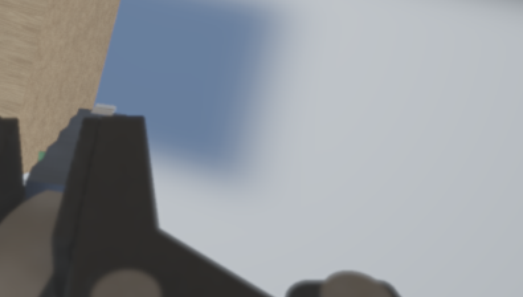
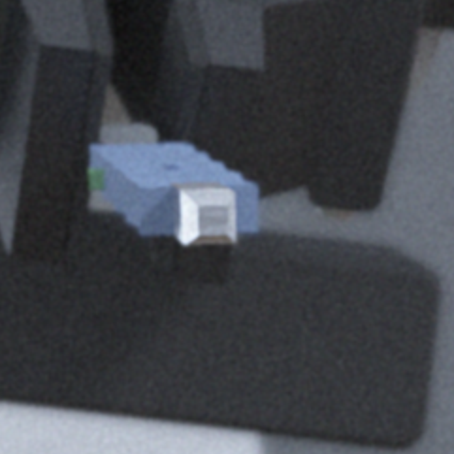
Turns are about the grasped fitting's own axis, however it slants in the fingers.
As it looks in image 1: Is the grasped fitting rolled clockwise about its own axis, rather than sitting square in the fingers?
Yes
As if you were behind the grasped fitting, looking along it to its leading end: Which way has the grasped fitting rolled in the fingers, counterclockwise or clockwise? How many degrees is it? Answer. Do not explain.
8 degrees clockwise
